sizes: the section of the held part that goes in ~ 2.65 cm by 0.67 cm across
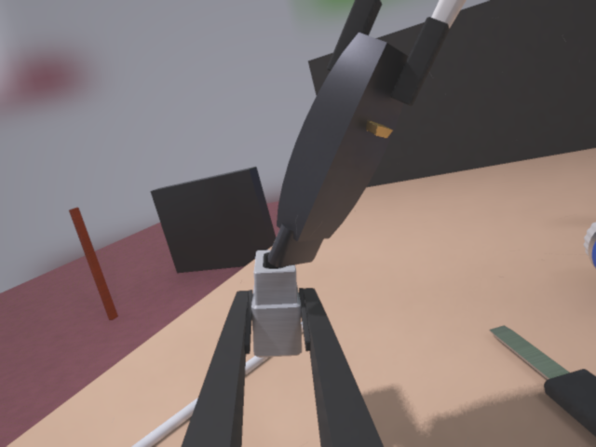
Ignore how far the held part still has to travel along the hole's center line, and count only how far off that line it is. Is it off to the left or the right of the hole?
right
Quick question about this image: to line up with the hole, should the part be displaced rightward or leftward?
It should be displaced leftward.
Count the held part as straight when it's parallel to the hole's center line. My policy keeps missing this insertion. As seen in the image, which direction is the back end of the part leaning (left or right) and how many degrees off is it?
Right, 23 degrees
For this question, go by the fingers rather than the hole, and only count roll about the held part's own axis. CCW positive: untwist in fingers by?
+19°
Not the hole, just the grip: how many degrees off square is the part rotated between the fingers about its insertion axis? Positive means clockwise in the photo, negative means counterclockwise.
19°
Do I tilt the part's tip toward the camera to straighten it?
Yes.
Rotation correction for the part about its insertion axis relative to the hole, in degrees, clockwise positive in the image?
-42
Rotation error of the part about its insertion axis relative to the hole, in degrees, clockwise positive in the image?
+42
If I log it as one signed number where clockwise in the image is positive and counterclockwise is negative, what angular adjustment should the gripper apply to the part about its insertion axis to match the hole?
-42°
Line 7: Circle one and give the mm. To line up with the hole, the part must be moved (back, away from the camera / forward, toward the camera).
Back, away from the camera, 19.6 mm
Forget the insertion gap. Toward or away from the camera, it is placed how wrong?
Too much toward the camera
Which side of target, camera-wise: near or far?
Near.
